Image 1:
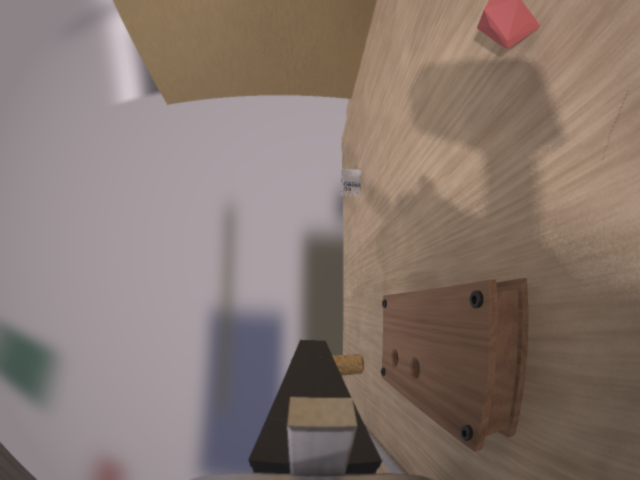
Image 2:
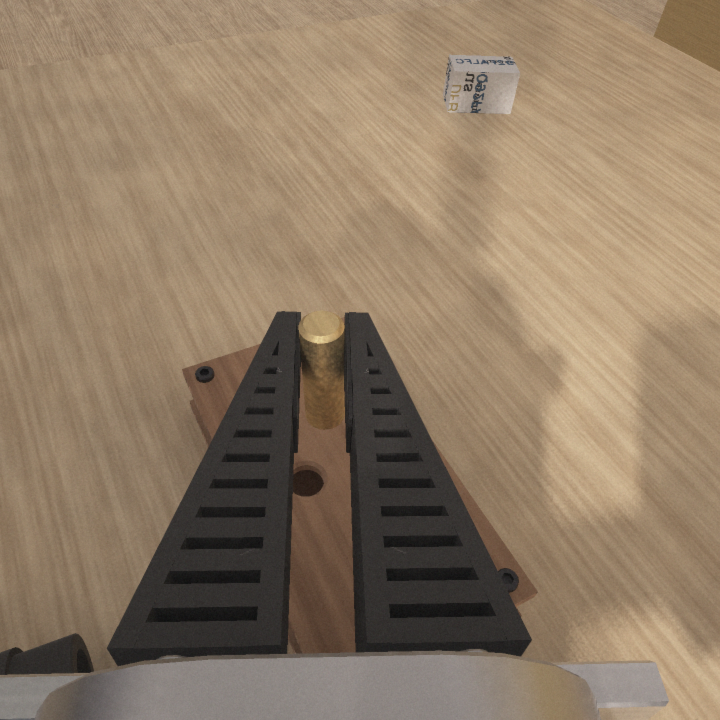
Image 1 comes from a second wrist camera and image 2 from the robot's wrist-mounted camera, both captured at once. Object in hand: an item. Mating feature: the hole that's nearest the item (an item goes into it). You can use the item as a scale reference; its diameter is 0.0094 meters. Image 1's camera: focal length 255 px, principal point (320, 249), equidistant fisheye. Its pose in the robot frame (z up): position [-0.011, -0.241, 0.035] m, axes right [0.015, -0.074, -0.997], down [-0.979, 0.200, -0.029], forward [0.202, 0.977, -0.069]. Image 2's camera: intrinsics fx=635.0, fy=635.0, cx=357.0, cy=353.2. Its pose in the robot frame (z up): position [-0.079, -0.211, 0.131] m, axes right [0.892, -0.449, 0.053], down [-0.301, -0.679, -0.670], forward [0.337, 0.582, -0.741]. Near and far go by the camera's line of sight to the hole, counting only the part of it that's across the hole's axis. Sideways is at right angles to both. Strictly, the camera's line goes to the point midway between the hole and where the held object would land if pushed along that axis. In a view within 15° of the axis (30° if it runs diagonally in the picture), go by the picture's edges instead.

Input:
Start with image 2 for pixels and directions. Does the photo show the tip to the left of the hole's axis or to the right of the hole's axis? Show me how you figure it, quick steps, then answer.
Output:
Tip at (325, 416), hole at (306, 478)
Gap along the axis ≈ 26.4 mm
Pushed straight in, it lands at (323, 474)
Its miss has a component of 17.7 px to the right
Scale that way ≈ 3.71 px/mm
Offset = 17.7 / 3.71 = 4.8 mm
Final answer: right

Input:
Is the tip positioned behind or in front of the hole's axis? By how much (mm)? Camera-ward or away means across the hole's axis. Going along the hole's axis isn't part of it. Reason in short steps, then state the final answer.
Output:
Image 2: tip at (325, 416), hole at (306, 478)
Image 1: tip at (362, 363), hole at (414, 368)
Let g be the gap along the axis, d the offset away from image 2's camera, and s the offset to the right in image 2
s ≈ 4.8 mm
In image 2 it looks 14.6 mm out along the axis: 0.51 g + 0.86 d - 0.02 s = 14.6
In image 1 it looks 23.1 mm out along the axis: 0.91 g + 0.32 d - 0.28 s = 23.1
Solving: g = 26.3 mm, d = 1.5 mm
Final answer: behind, 1.5 mm

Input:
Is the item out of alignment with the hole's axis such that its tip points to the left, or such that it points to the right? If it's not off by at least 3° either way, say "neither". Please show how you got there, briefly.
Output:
Tip at (325, 416)
30 mm back along its center line: (321, 328)
If it were straight, that would be at (327, 328)
The difference has a component of 6.1 px to the left
At about 4.88 px/mm, that's 6.1 / 4.88 = 1.2 mm
Its back end leans asin(1.2 / 30) = 2° that way, so its tip points to the right
Final answer: neither
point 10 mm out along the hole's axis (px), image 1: (395, 370)
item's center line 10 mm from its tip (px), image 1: (340, 365)
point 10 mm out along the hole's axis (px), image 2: (305, 458)
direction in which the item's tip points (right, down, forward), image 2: [-0.01, 0.67, 0.74]
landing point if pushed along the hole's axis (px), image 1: (416, 359)
